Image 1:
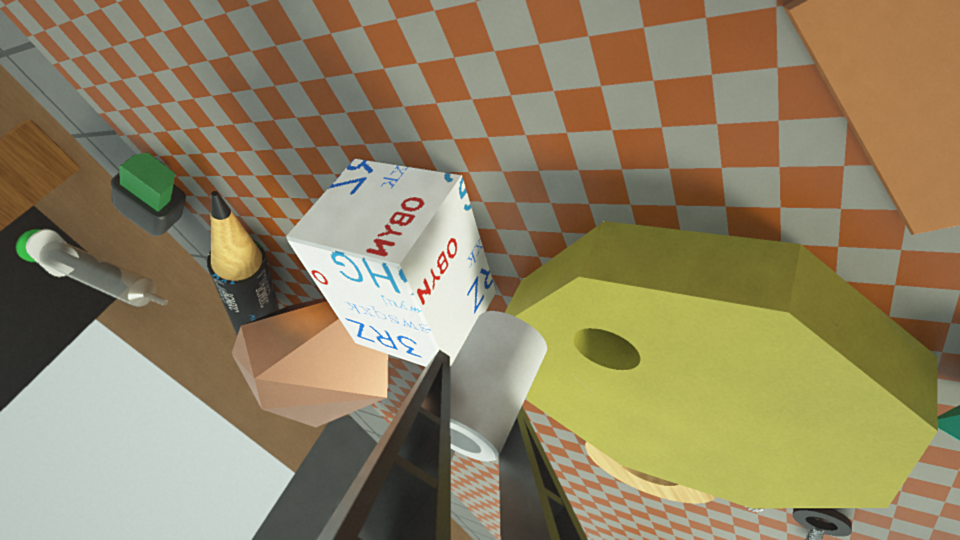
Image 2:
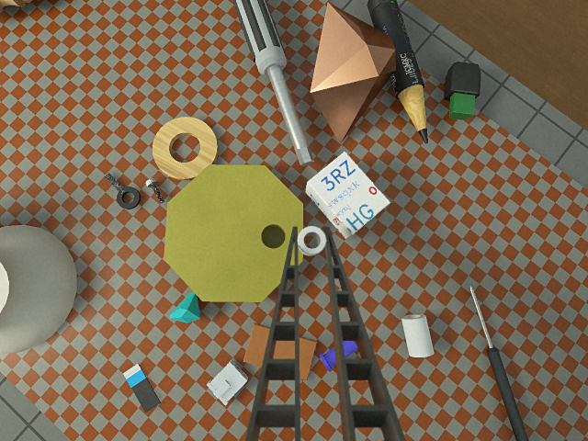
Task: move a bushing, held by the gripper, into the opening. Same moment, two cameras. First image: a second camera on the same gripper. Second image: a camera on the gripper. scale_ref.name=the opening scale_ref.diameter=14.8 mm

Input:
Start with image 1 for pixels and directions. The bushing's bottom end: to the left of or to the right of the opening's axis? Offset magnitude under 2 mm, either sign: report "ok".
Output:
Left
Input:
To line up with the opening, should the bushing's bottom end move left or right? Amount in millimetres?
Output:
Right, 18.1 mm
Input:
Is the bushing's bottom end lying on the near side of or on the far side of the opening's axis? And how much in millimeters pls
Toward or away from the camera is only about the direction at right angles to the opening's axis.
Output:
Near side, 12.8 mm
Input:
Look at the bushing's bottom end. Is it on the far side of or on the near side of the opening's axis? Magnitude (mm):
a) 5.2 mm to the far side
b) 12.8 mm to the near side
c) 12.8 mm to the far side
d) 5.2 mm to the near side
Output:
b
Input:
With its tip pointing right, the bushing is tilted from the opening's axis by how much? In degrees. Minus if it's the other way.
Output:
0
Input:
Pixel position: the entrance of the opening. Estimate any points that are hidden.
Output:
(605, 349)
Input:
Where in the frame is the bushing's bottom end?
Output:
(511, 335)
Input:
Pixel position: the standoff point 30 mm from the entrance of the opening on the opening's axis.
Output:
(555, 481)
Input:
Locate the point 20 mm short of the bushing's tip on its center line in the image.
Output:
(463, 429)
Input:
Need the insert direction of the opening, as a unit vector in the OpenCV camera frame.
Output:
[0.43, -0.73, 0.53]
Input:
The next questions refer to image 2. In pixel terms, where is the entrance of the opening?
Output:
(273, 236)
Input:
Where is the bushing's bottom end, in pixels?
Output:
(310, 243)
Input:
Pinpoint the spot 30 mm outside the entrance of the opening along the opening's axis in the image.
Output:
(269, 231)
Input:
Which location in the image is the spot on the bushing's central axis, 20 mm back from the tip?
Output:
(311, 240)
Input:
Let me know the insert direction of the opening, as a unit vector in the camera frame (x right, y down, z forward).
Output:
[0.00, 0.14, 0.99]
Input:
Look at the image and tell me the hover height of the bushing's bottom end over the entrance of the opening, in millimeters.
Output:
13.1 mm
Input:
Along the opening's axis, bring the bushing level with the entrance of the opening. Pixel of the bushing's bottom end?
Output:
(308, 244)
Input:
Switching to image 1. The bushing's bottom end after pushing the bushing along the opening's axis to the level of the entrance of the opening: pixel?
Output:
(537, 283)
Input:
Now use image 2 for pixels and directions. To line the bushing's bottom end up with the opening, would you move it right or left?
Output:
Left
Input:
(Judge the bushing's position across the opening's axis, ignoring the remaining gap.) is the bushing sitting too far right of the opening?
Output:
yes
